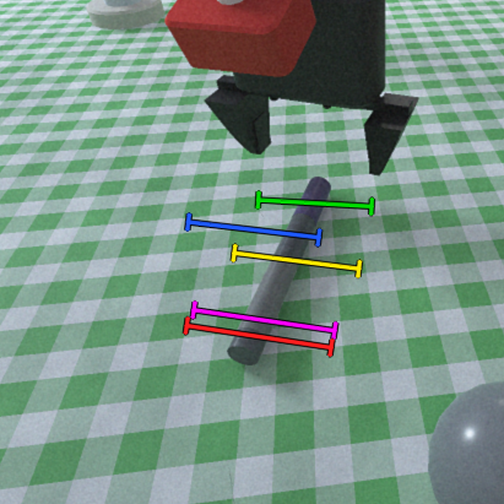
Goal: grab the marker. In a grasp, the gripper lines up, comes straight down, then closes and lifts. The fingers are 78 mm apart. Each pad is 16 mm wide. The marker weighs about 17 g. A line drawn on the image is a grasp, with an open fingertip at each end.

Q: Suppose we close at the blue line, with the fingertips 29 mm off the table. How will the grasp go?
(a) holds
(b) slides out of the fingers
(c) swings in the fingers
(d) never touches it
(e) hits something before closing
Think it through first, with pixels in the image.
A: Open fingertips: (188, 221) and (318, 237)
Way in: clear.
Between the pads: nothing. They close 13 mm short of it.
Answer: d
